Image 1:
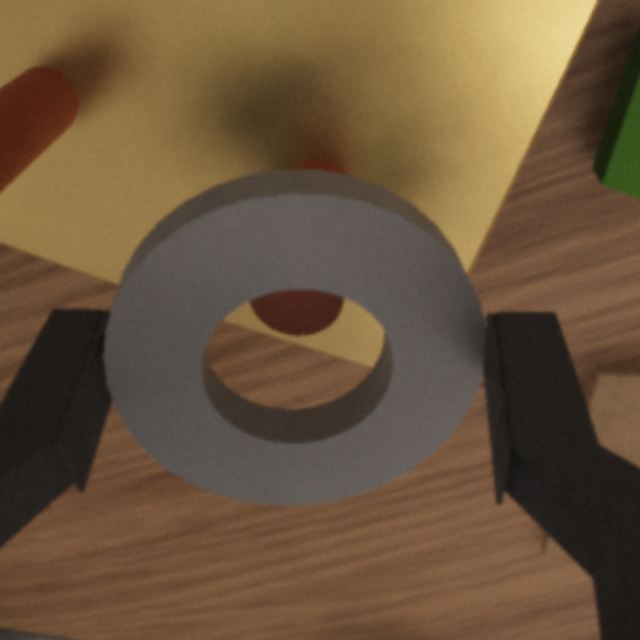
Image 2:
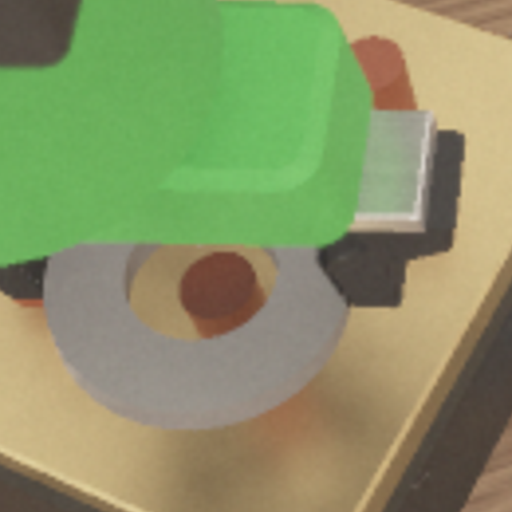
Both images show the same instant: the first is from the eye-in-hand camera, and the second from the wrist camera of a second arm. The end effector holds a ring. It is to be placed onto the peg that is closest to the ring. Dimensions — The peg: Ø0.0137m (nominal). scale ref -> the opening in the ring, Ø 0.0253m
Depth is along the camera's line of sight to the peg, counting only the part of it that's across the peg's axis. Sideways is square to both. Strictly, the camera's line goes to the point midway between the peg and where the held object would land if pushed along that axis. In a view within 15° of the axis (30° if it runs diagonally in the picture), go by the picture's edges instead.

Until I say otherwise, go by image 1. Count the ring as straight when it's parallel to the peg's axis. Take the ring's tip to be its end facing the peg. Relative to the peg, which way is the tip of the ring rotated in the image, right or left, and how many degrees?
Left, 9.7 degrees
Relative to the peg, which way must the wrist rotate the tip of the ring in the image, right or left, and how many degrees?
Right, 9.7 degrees
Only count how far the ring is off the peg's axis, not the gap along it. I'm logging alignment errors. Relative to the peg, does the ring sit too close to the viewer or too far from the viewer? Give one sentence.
It sits too far from the viewer.
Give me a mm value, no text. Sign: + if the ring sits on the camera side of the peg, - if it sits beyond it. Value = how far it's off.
-4
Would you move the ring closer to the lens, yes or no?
Yes
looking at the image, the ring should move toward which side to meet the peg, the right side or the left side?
the left side
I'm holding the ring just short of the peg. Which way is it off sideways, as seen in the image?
Right.
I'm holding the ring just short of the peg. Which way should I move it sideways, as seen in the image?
Left.
